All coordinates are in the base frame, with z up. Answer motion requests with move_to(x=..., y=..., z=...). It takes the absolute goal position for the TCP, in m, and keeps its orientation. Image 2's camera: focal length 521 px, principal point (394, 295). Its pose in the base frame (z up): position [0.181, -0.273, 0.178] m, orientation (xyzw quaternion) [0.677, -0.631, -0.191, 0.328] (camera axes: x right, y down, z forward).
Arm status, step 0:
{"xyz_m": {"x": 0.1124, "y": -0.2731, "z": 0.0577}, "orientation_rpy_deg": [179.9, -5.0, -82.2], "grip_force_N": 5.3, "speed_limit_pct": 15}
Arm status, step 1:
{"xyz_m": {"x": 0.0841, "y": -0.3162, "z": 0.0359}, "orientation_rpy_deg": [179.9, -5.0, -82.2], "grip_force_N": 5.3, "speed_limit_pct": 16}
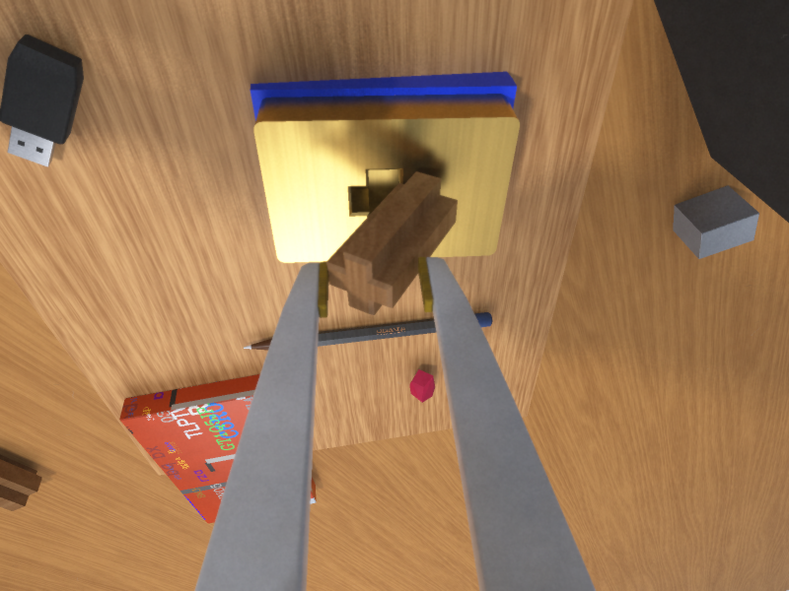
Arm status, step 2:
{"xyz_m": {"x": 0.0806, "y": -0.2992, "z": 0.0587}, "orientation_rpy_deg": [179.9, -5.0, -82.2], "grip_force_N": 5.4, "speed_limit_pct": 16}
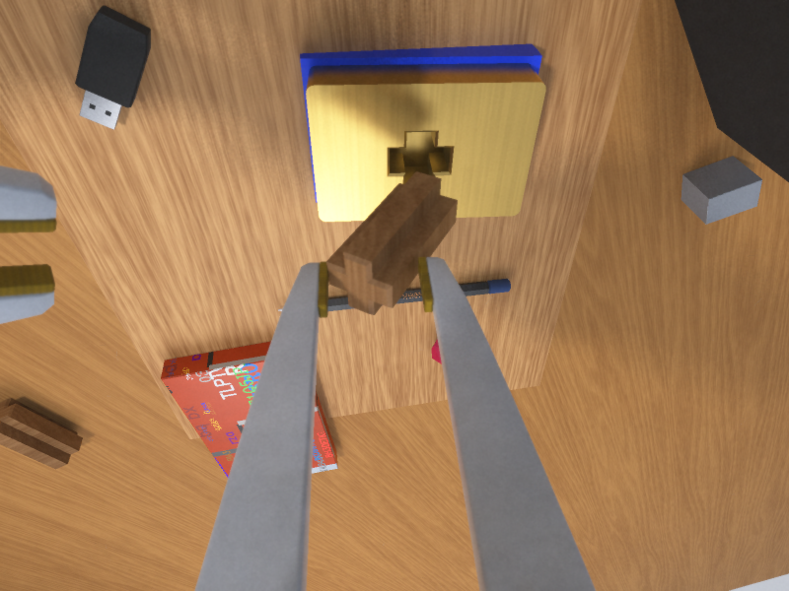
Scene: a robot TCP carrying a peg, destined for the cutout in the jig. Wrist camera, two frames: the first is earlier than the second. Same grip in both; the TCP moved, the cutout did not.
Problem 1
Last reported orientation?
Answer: [179.9, -5.0, -82.2]
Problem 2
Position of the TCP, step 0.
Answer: {"x": 0.1124, "y": -0.2731, "z": 0.0577}
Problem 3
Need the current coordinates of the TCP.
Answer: {"x": 0.0806, "y": -0.2992, "z": 0.0587}
